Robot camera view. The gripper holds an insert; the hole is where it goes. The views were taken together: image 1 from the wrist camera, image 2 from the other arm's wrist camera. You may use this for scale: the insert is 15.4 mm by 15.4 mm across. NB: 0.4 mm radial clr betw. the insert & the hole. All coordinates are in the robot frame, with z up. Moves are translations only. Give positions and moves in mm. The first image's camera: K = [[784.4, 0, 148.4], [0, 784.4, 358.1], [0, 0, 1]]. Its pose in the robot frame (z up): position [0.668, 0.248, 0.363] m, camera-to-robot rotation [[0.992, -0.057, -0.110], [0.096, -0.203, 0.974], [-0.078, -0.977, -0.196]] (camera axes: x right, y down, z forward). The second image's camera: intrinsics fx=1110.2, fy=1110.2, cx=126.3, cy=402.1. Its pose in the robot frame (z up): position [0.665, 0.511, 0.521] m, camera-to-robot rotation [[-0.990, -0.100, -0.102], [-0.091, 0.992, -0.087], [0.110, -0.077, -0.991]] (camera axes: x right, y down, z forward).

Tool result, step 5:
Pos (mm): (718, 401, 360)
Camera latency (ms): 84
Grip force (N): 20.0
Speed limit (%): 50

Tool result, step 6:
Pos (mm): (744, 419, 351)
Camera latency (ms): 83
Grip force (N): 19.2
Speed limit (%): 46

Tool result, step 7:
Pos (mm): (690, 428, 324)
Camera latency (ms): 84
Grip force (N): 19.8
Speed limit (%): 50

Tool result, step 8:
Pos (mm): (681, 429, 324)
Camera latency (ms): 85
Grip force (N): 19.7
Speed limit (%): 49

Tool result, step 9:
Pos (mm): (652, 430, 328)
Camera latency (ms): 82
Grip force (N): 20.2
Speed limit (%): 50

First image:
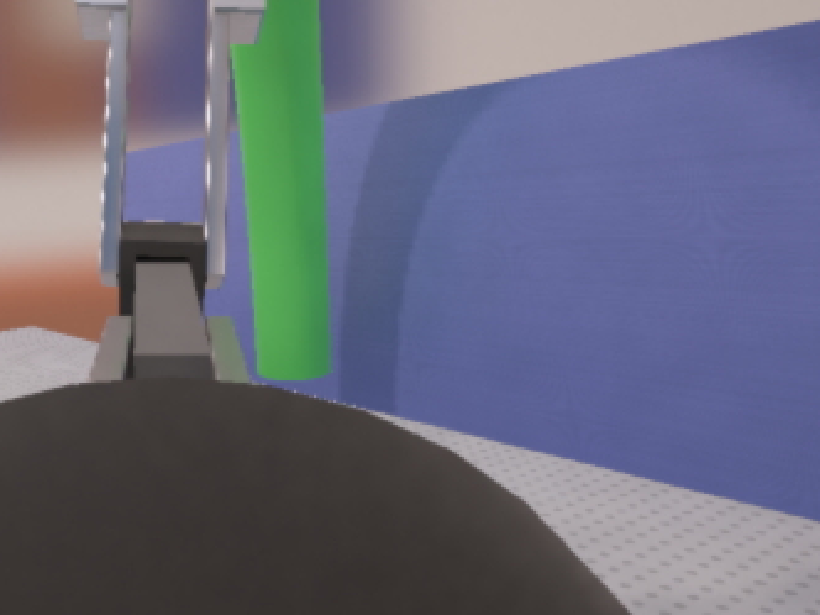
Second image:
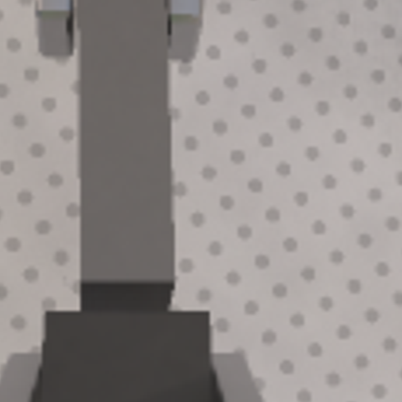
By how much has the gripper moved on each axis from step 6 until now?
(-92, 11, -23)
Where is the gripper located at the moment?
(652, 430, 328)
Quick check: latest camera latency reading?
82 ms
